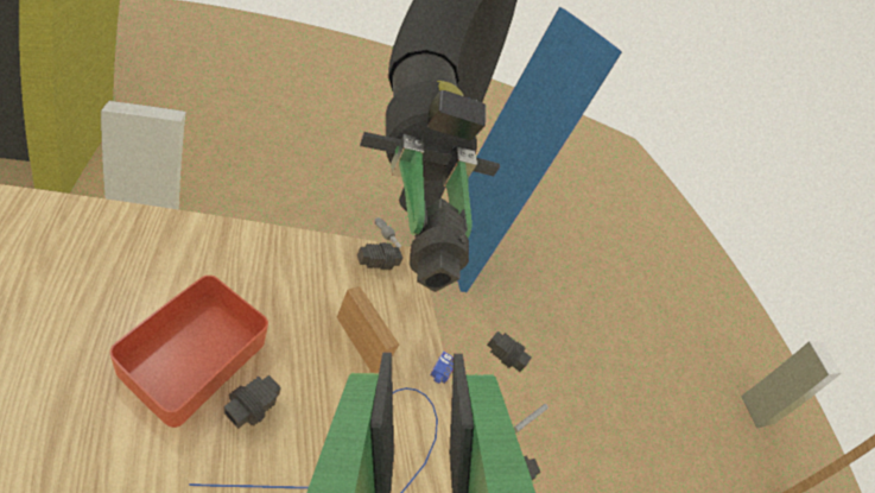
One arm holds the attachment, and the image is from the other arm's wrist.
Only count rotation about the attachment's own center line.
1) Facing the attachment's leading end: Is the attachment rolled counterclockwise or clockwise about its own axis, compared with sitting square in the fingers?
clockwise
